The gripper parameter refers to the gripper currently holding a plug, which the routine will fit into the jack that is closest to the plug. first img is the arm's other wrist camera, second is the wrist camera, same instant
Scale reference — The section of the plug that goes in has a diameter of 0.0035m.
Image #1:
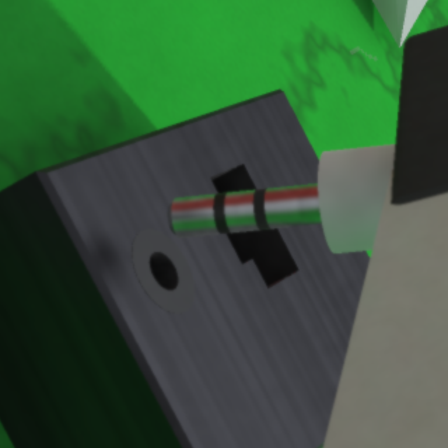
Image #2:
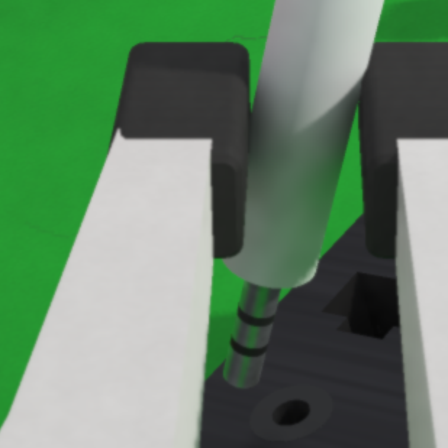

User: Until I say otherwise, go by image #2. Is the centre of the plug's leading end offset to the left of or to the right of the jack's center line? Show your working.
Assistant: Leading end at (240,380), jack at (291,413)
Gap along the axis ≈ 4.3 mm
Pushed straight in, it lands at (251,415)
Its miss has a component of 39.0 px left
Scale that way ≈ 10.51 px/mm
Offset = 39.0 / 10.51 = 3.7 mm
Answer: left
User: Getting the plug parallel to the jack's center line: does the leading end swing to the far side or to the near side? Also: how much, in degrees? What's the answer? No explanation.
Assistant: near side, 6 degrees
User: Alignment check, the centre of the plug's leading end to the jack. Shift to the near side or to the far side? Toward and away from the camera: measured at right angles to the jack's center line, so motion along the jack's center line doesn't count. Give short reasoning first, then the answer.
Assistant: Image #2: leading end at (240,380), jack at (291,413)
Image #1: leading end at (172,218), jack at (163,271)
Let g be the gap along the axis, d the offset away from image #2's camera, and s the offset to the right in image #2
s ≈ -3.7 mm
In image #2 it looks 4.3 mm out along the axis: 0.8 g + 0.6 d + 0.01 s = 4.3
In image #1 it looks -3.7 mm across the axis (down is positive): -0.71 d + 0.7 s = -3.7
Solving: g = 4.2 mm, d = 1.6 mm
Answer: near side
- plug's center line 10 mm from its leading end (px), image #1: (284,207)
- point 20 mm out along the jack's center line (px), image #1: (343,178)
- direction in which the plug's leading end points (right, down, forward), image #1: [-0.99, 0.10, 0.09]
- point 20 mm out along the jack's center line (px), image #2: (238,240)
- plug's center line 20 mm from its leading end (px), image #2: (281,204)
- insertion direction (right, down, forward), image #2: [0.23, 0.87, 0.43]
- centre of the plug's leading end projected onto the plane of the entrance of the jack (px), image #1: (134,238)
